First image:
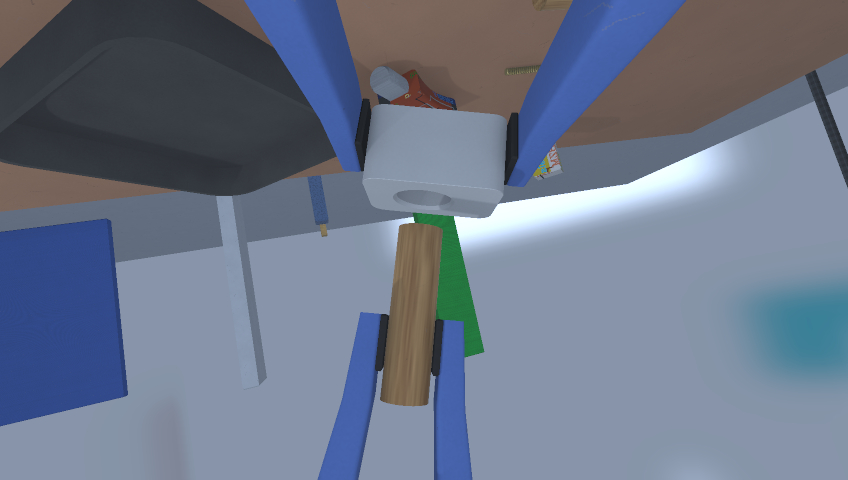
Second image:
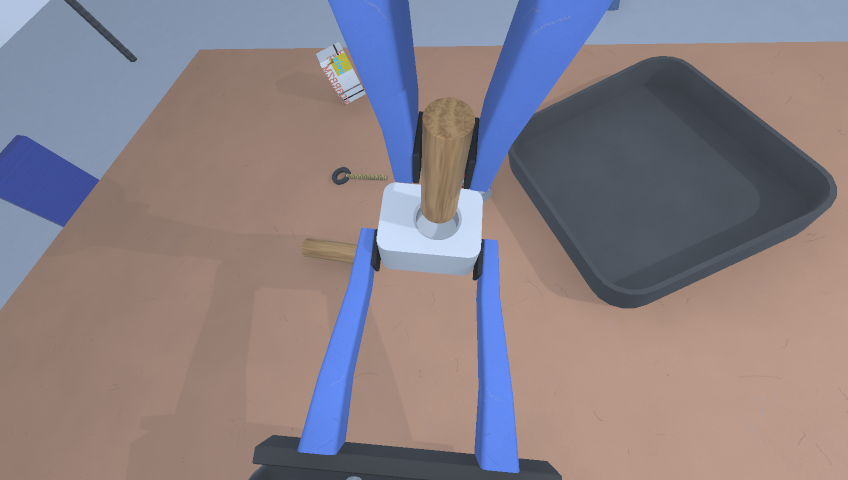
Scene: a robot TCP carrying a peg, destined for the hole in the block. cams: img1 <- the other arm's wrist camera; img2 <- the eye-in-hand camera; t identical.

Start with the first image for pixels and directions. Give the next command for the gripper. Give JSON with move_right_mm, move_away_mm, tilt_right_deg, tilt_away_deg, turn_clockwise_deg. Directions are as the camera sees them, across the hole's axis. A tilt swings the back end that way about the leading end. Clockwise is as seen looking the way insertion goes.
{"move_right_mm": 0.0, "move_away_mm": 0.0, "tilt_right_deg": 0, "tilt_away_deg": 0, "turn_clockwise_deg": 0}
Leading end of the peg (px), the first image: (420, 229)
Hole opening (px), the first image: (423, 200)
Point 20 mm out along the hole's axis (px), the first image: (417, 263)
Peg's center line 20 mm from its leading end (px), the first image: (414, 294)
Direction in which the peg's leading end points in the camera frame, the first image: [0.09, -0.97, 0.22]
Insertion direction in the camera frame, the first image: [0.09, -0.97, 0.22]
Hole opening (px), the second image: (437, 217)
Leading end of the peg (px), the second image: (438, 207)
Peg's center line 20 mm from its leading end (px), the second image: (441, 178)
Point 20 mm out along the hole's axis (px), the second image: (440, 192)
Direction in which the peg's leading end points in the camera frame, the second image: [-0.03, 0.39, 0.92]
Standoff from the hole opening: 9 mm
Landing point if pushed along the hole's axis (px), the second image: (437, 217)
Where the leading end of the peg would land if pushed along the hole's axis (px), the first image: (423, 200)

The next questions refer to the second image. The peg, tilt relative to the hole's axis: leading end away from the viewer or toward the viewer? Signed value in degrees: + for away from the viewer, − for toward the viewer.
0
